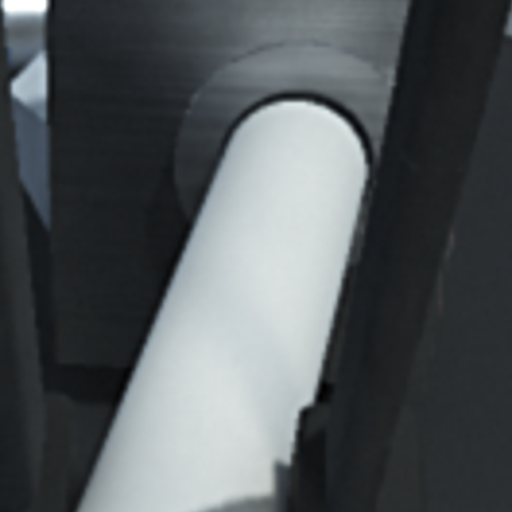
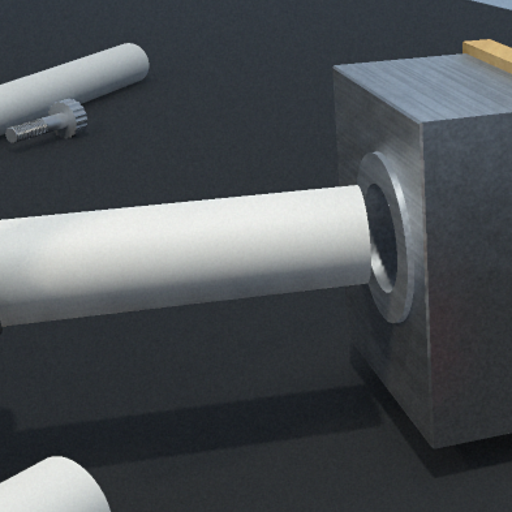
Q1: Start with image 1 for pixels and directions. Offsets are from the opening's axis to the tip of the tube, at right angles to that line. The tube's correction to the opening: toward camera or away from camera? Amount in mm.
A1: Away from camera, 1 mm.

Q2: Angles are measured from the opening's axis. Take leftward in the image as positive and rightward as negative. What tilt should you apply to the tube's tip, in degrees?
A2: 6°

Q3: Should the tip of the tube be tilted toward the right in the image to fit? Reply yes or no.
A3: no

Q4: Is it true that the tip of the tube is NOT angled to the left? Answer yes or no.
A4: yes
